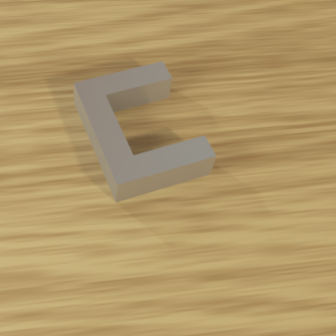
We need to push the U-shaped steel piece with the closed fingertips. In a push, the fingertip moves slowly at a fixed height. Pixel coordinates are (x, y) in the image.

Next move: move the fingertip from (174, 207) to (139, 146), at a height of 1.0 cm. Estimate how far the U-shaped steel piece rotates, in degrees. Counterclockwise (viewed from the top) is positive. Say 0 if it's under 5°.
0
